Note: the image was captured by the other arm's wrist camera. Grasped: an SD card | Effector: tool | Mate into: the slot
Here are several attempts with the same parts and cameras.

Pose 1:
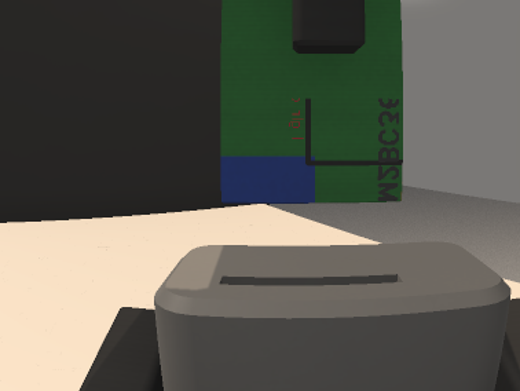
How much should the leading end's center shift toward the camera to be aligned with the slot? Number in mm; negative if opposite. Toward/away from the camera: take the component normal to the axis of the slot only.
0.0

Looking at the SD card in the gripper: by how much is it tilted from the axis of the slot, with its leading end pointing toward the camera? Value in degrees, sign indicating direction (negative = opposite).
0

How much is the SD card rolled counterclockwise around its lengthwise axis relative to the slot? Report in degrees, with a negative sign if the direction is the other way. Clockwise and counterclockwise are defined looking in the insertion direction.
0

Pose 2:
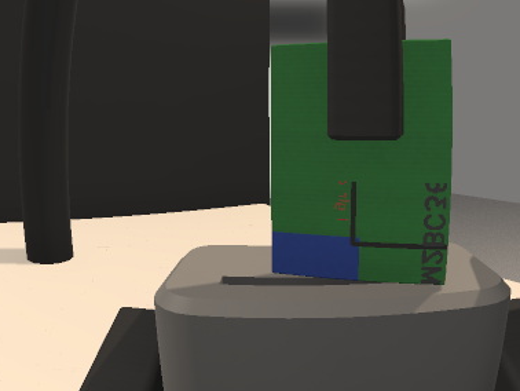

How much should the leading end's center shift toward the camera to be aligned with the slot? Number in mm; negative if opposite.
-0.2

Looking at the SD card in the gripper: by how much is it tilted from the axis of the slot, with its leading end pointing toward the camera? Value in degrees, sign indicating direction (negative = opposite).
0

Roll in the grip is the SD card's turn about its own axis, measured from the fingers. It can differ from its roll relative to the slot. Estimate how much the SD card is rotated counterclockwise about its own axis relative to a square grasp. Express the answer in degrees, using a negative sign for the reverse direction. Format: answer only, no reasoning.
0

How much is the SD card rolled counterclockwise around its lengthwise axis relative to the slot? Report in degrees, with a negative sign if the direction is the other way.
-18

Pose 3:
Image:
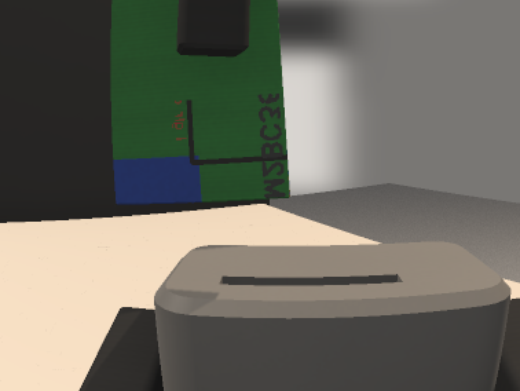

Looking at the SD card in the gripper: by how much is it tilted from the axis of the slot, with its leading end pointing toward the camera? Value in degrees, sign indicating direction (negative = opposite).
5

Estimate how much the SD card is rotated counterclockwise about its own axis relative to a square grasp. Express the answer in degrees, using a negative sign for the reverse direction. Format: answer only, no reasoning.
-18

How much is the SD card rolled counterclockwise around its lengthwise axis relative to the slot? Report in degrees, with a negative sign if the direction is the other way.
-1

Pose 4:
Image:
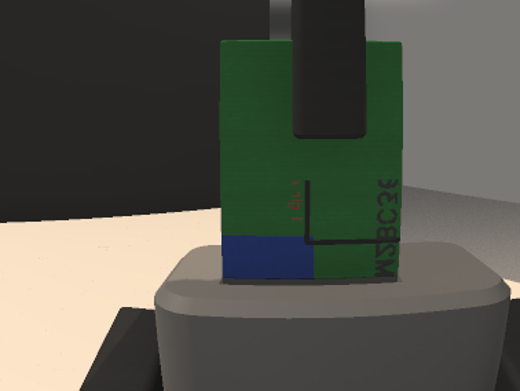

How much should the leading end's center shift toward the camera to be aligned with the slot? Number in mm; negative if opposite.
-0.2

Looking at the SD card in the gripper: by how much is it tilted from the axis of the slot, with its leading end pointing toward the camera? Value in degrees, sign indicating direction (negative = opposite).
0

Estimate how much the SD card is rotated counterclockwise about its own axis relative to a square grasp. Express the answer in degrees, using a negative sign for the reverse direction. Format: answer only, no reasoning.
0

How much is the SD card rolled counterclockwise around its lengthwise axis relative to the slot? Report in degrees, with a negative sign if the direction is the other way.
0

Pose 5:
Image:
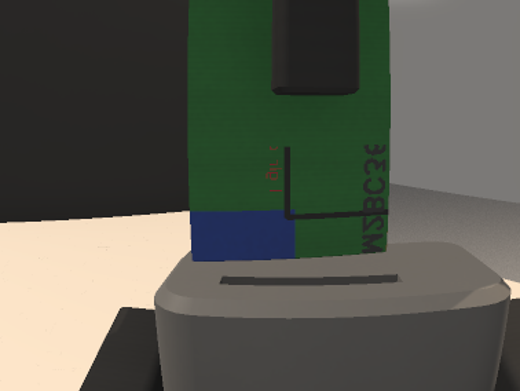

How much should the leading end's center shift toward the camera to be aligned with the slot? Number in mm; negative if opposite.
-6.0

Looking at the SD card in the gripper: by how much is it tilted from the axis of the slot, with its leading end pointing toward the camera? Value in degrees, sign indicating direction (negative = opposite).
-2

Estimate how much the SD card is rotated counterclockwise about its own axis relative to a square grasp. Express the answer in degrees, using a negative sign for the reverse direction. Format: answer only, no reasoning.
0

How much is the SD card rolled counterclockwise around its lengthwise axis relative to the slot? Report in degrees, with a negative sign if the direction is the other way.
8

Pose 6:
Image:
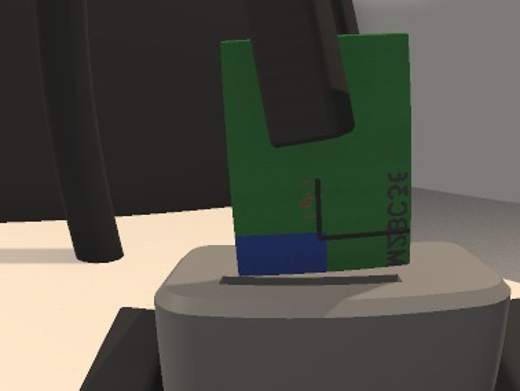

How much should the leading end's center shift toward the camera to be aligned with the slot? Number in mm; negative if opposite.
1.5

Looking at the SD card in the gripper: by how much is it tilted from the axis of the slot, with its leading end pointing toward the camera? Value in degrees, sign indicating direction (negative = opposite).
-7

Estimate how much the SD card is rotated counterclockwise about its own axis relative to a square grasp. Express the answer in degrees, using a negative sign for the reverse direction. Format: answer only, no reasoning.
23

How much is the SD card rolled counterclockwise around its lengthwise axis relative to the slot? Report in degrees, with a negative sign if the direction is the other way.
1

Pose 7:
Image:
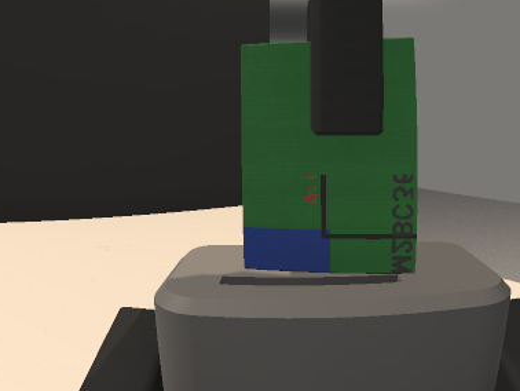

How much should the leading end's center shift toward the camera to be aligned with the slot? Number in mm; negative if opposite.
1.2

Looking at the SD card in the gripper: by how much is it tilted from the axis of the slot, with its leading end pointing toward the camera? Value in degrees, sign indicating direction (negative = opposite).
2

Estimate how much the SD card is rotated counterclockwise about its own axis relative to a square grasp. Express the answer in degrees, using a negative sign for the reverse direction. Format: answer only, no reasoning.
-11

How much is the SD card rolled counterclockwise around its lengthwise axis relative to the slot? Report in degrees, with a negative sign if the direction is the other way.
-11

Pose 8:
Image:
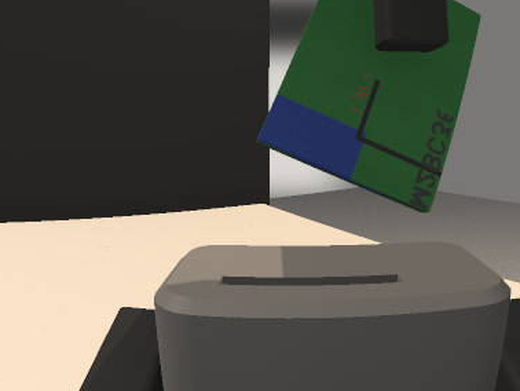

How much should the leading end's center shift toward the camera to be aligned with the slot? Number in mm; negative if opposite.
-3.5

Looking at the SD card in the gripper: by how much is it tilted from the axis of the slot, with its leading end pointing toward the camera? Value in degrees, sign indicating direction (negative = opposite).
20

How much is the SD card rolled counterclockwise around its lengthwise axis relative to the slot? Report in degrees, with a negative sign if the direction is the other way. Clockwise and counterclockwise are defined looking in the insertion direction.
8
